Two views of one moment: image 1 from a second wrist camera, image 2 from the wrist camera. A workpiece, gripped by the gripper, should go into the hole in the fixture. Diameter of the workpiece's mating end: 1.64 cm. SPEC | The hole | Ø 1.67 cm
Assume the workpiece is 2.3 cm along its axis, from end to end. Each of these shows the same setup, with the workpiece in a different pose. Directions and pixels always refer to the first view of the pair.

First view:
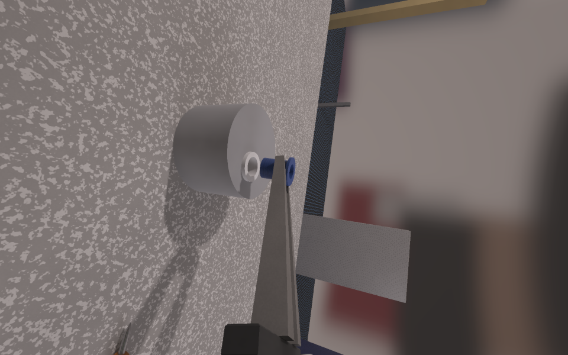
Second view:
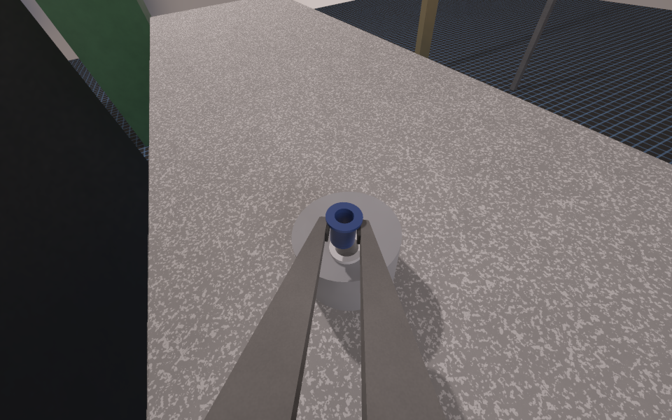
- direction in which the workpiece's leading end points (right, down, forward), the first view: [-0.95, -0.14, 0.28]

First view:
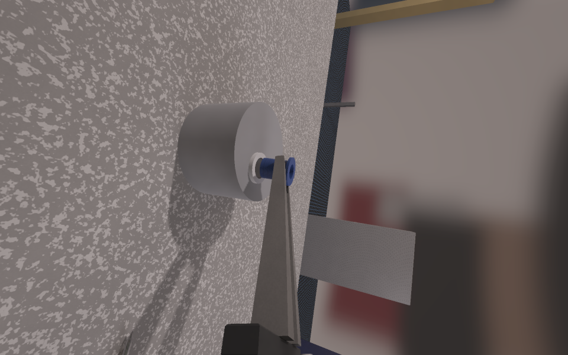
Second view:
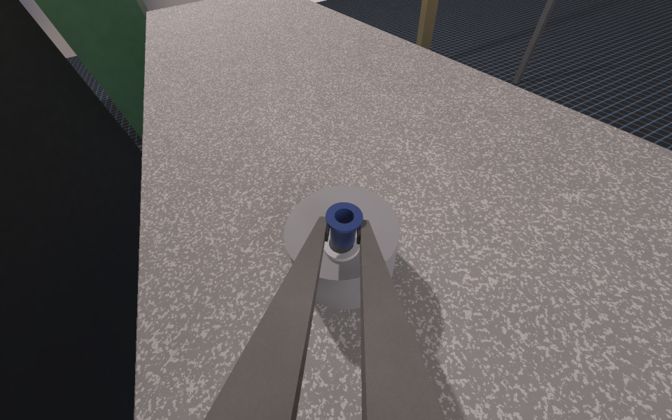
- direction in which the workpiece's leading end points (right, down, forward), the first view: [-0.95, -0.14, 0.28]

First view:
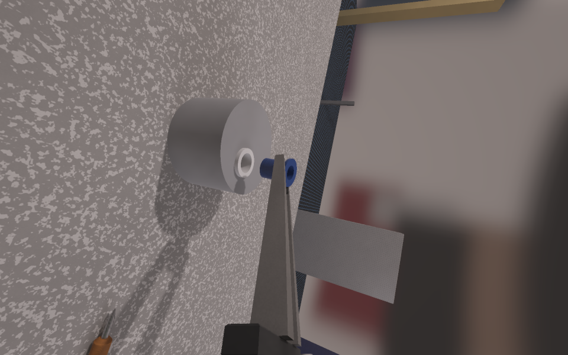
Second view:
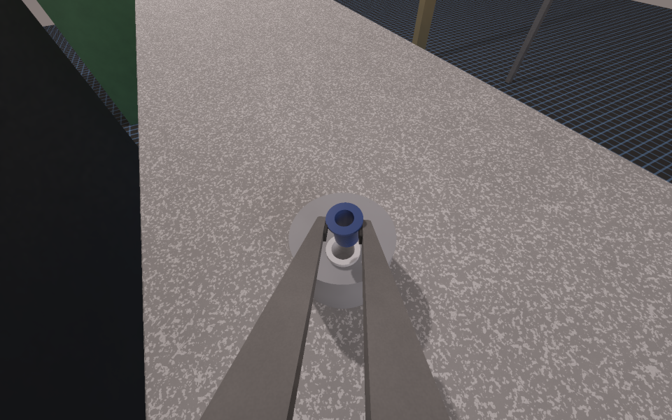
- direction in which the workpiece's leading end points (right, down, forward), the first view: [-0.87, -0.19, 0.46]

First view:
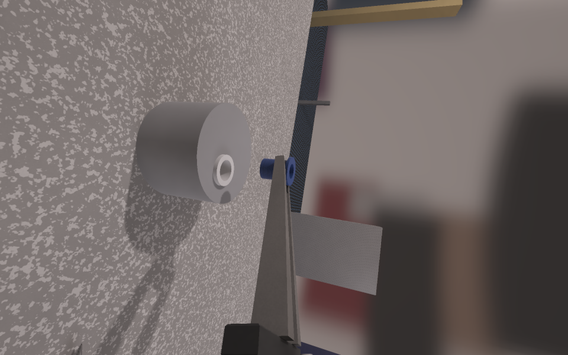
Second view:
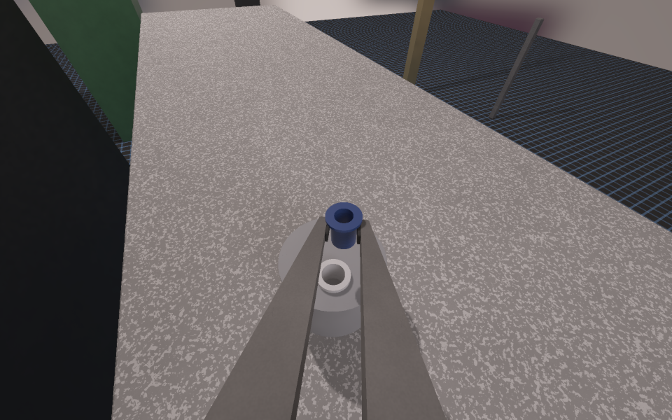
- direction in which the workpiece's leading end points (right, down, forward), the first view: [-0.94, -0.11, 0.31]

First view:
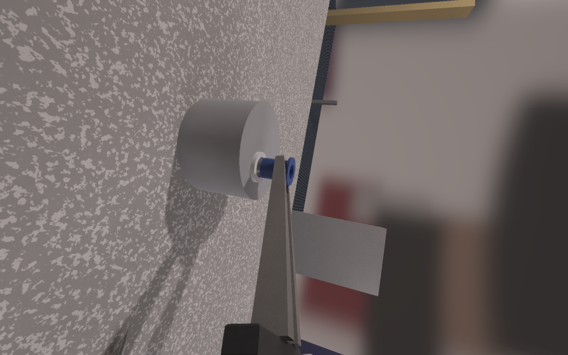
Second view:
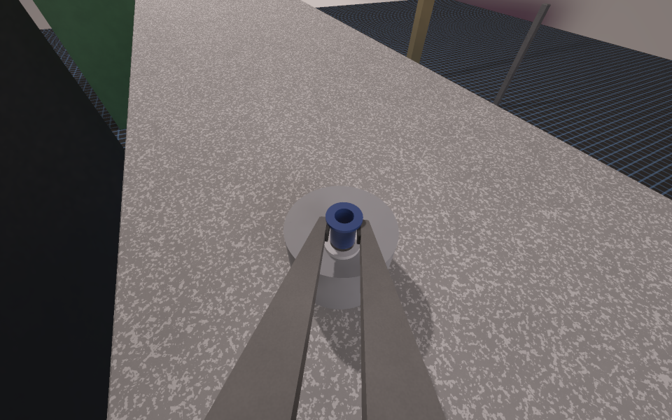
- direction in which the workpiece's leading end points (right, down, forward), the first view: [-0.95, -0.14, 0.28]
